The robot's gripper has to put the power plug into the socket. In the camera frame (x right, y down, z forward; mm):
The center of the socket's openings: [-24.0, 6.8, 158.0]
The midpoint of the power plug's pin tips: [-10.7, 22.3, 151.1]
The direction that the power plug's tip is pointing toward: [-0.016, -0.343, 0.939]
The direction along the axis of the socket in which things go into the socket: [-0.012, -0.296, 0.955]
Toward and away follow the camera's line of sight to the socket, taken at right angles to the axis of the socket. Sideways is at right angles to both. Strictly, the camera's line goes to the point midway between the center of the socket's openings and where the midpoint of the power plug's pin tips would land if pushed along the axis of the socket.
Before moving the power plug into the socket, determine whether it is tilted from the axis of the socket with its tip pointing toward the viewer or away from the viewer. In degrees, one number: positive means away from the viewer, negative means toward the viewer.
-3
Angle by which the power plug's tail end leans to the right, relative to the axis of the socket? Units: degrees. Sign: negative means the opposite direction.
+1
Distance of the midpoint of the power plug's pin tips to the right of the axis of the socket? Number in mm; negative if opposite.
+16
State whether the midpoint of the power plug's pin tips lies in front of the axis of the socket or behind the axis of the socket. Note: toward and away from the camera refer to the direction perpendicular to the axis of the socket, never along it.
Behind
